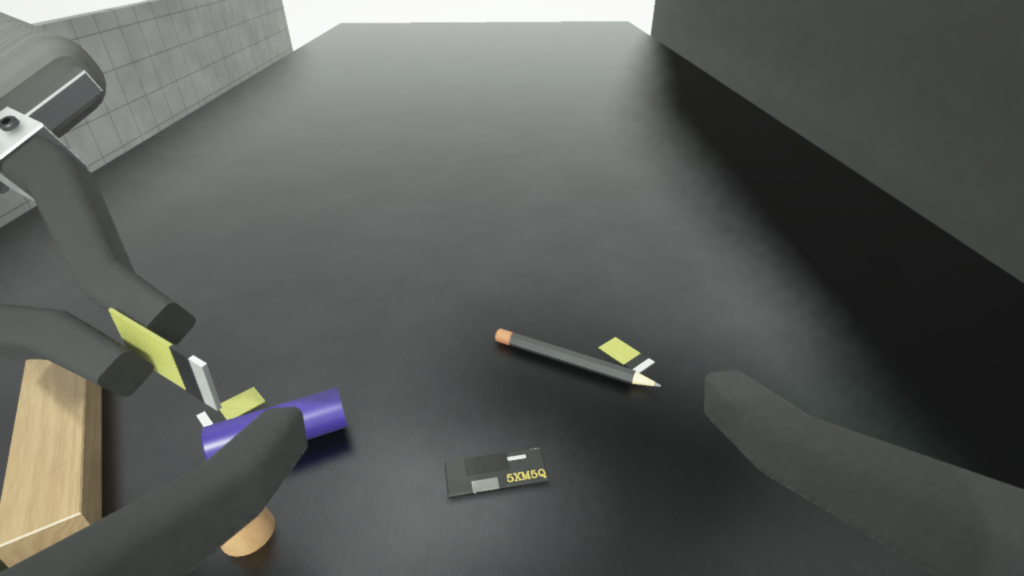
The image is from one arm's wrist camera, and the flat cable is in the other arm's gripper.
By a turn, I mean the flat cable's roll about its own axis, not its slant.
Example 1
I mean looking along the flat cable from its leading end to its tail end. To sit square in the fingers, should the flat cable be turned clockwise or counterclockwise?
Counterclockwise
